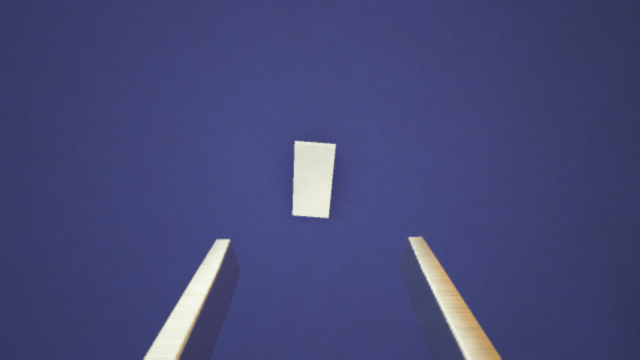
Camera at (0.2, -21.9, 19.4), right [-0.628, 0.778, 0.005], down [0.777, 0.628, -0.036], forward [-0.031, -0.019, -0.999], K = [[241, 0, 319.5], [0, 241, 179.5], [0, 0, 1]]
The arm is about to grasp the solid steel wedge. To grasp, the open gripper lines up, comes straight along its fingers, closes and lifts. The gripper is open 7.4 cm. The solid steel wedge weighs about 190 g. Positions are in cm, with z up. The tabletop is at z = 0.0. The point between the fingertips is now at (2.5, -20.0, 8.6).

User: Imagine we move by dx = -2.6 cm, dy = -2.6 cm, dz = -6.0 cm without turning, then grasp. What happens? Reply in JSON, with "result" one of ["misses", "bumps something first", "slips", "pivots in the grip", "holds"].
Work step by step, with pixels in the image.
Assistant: Open fingertips: (260, 179) and (366, 178)
Their height above the table: 2.6 cm
Way in: clear.
Between the pads: nothing. They close 0.6 cm short of it.
Answer: {"result": "misses"}

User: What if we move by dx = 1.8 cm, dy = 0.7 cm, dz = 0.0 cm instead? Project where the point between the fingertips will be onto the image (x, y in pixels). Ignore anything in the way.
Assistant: (306, 298)

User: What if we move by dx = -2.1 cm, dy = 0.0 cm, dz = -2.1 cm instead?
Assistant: (344, 213)

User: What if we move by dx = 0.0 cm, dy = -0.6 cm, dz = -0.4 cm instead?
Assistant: (309, 244)

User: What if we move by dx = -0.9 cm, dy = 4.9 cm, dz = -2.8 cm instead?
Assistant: (398, 285)
